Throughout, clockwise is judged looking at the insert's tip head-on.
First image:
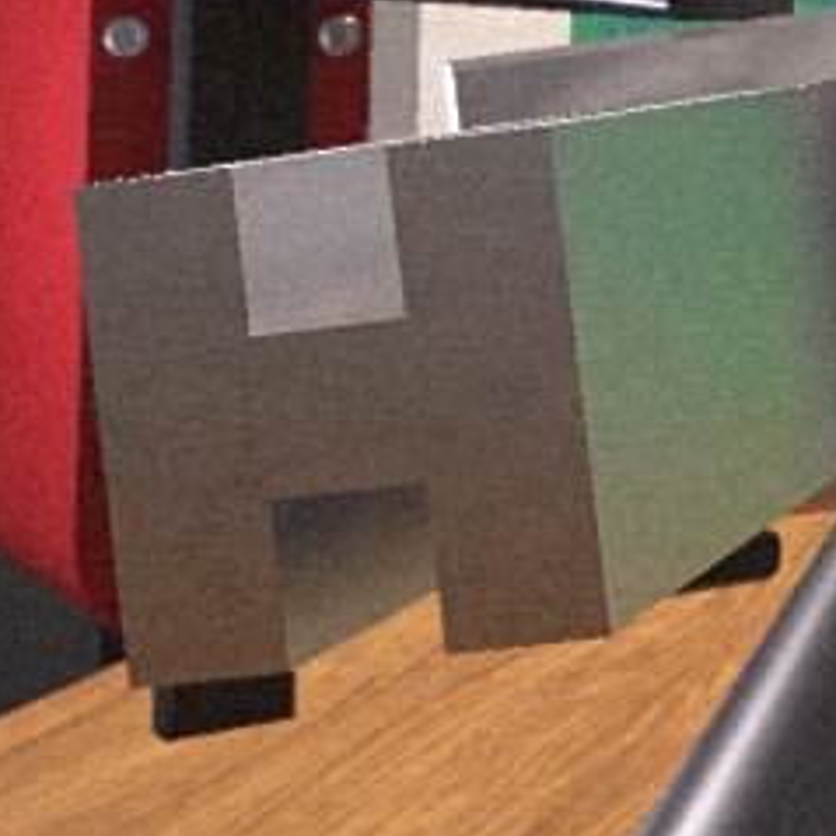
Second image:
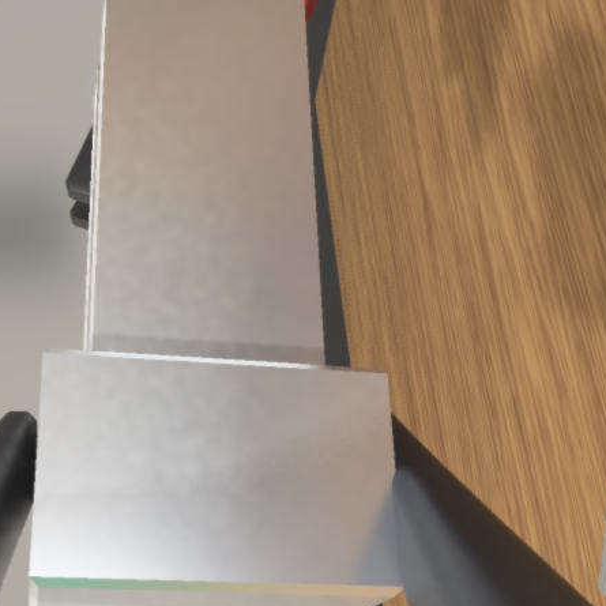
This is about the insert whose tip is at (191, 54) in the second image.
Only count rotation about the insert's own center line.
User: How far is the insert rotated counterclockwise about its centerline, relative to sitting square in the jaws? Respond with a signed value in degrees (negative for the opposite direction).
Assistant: 9

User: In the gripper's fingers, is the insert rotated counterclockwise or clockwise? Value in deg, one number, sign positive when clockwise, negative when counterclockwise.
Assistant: -9

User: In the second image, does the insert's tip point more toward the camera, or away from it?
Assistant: away
